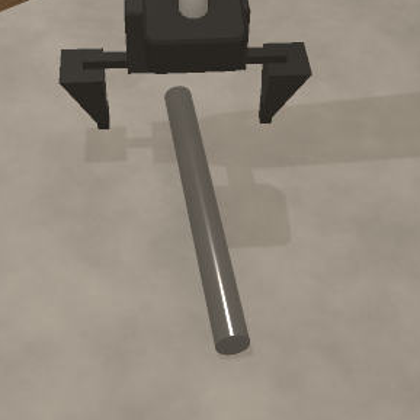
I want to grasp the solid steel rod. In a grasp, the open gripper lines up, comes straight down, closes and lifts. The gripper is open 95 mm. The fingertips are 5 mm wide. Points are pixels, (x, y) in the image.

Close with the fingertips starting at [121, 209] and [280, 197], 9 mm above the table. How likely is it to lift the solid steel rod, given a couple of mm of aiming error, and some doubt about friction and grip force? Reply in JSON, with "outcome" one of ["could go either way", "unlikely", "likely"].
{"outcome": "could go either way"}
